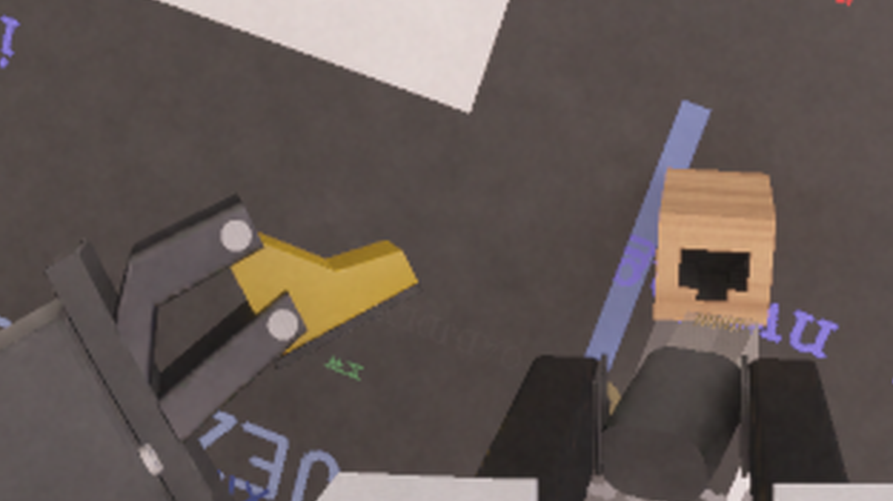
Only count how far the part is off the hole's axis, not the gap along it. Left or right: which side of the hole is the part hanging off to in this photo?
right
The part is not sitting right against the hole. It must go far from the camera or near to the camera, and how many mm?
Near to the camera, by 4 mm.
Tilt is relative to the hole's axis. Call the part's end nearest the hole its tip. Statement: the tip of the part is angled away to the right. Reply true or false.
true
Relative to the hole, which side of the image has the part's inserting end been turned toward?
Right
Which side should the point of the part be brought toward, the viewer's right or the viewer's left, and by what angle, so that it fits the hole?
The viewer's left, 16°
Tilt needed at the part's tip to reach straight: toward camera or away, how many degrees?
Away, 10°
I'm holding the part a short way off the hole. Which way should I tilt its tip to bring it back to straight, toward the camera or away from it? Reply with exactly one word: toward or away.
away
